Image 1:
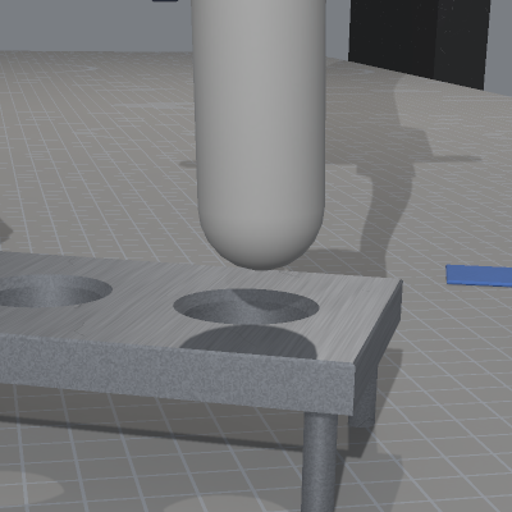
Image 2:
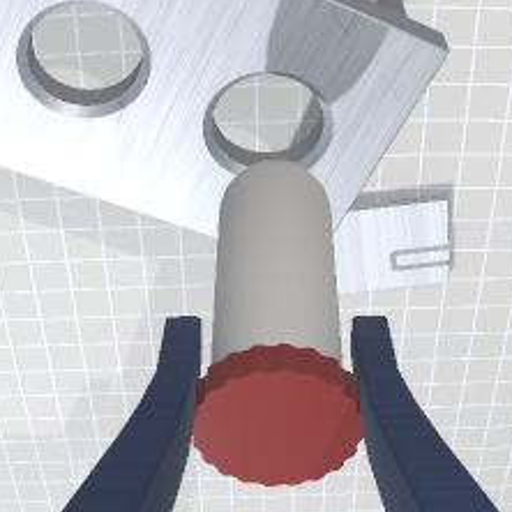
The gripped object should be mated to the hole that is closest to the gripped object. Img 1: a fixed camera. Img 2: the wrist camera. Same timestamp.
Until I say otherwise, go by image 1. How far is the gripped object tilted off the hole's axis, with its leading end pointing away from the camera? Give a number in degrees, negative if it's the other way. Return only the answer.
0.5
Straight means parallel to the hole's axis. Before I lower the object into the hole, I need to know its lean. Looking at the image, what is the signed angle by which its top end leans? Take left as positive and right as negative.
1.9°
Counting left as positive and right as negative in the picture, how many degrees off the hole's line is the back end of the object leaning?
1.9°
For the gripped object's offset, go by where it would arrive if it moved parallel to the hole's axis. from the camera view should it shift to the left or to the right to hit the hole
to the left
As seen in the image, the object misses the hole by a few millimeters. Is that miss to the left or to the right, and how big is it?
To the right, 2.4 mm
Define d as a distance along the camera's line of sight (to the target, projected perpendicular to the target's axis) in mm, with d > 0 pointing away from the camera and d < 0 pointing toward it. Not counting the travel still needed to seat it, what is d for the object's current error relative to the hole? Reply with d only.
-6.8
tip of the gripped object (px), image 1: (262, 268)
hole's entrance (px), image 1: (246, 305)
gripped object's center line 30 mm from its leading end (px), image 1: (259, 67)
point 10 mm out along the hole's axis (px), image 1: (247, 245)
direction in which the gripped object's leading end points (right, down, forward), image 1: [0.02, 0.93, 0.37]
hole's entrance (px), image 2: (268, 128)
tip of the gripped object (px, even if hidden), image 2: (274, 184)
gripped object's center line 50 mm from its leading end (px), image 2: (276, 381)
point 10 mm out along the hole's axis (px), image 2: (270, 158)
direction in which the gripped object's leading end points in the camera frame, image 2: [-0.01, -0.70, 0.71]
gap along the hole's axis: 0.0078 m
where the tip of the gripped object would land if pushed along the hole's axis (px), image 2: (273, 160)
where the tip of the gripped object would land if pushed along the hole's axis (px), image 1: (261, 316)
